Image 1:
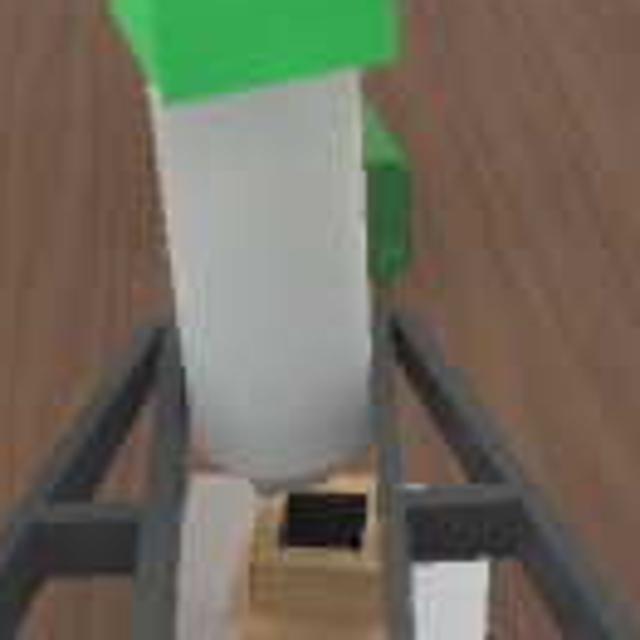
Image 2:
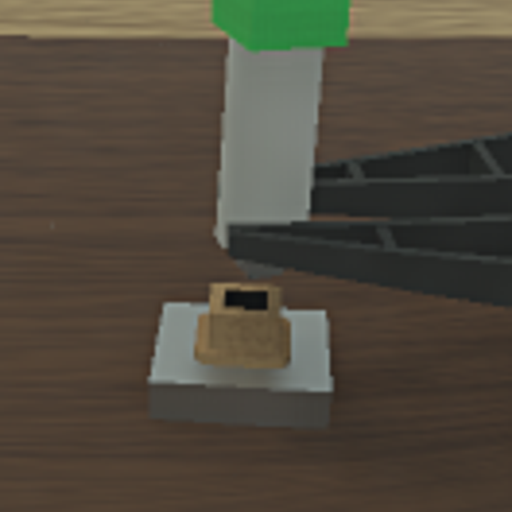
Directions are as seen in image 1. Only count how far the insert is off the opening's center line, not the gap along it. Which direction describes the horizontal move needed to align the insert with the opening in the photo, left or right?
Right
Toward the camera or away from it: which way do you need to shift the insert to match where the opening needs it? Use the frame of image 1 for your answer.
Away
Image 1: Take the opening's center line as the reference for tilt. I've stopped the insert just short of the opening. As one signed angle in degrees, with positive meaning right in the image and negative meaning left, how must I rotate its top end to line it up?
2.0°
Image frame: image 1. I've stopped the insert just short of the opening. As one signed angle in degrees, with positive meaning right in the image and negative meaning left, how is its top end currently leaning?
-2.0°
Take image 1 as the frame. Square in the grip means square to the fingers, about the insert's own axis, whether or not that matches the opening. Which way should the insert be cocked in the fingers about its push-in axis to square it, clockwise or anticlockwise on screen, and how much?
clockwise, 17.1°
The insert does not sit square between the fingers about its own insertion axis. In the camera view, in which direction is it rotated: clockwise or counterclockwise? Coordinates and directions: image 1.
Counterclockwise
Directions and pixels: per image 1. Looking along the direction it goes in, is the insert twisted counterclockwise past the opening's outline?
Yes.
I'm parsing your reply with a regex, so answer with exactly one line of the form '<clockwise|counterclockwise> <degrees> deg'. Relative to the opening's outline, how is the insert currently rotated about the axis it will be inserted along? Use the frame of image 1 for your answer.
counterclockwise 24.3 deg
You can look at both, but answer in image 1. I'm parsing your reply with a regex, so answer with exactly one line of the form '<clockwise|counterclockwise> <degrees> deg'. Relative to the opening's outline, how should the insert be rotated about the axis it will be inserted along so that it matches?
clockwise 24.3 deg
